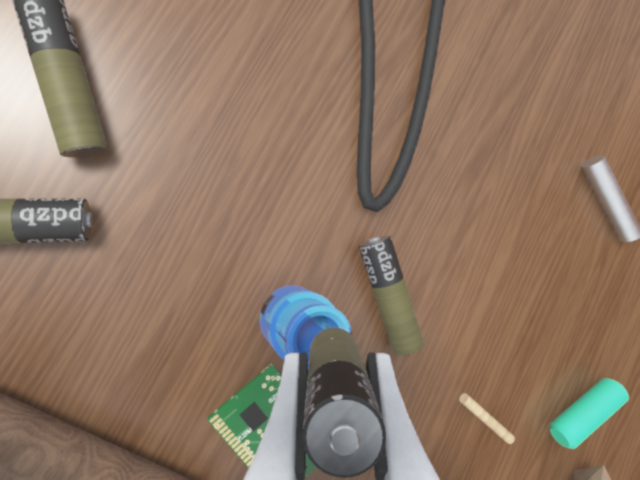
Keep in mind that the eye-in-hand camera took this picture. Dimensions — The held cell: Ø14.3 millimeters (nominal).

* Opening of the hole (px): [320, 340]
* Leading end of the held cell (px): [333, 350]
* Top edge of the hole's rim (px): [320, 316]
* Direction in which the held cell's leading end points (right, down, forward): [0.00, -0.01, 1.00]
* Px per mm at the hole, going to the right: 2.9
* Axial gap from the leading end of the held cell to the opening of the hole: 12 mm
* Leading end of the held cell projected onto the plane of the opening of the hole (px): [320, 340]

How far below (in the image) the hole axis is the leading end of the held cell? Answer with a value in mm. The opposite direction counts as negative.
0

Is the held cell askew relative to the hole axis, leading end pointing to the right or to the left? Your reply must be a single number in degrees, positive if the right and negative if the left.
19

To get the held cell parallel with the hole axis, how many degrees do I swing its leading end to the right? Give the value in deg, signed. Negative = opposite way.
-19
